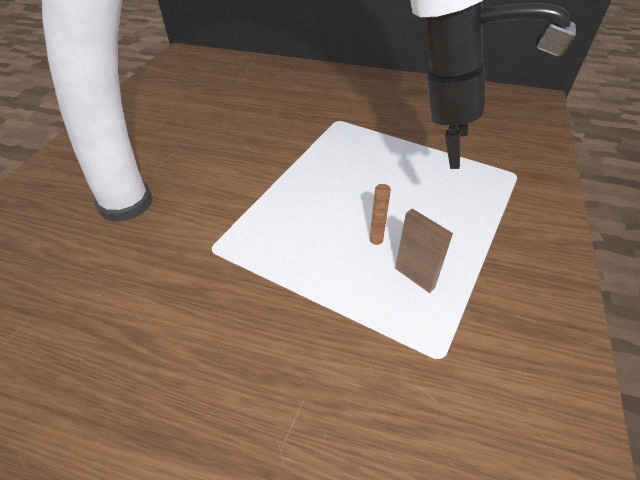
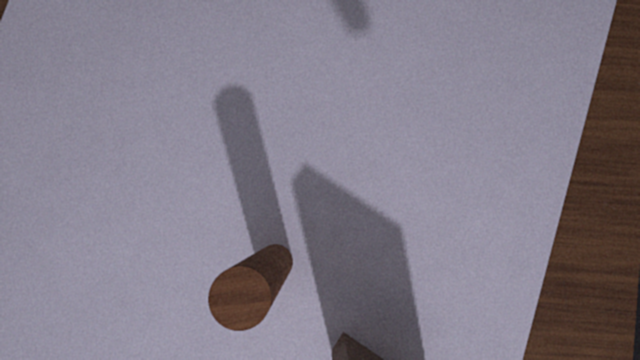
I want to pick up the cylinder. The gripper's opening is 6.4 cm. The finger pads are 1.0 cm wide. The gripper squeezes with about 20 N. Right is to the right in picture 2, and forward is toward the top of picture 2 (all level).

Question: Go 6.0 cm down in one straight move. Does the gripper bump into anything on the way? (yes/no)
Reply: no
